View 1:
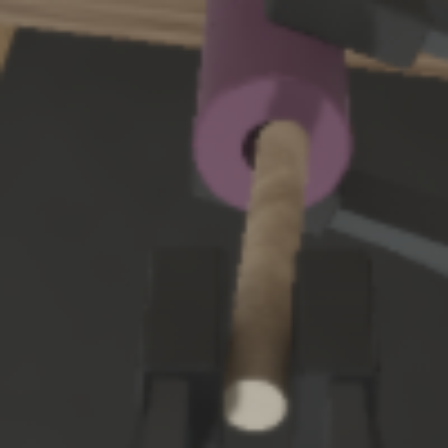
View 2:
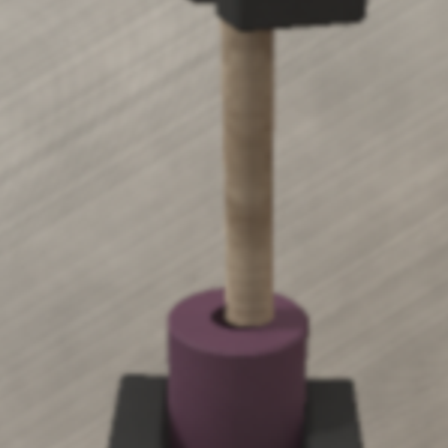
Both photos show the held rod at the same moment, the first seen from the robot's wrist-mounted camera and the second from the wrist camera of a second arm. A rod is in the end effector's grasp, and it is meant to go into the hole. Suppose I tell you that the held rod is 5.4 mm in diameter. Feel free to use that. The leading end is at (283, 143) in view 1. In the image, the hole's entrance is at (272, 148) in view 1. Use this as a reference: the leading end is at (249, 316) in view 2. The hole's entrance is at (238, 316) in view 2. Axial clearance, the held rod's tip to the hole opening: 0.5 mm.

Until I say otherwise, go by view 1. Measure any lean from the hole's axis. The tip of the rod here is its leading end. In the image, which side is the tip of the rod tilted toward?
Right
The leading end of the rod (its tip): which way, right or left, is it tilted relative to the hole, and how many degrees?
Right, 3°
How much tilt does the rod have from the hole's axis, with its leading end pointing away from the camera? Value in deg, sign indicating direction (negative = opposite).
-1
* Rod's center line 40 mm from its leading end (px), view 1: (255, 380)
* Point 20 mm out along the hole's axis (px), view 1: (271, 252)
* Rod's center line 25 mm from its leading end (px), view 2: (248, 89)
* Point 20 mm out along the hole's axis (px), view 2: (241, 144)
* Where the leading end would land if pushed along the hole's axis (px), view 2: (249, 320)
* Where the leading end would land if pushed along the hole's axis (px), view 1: (283, 140)
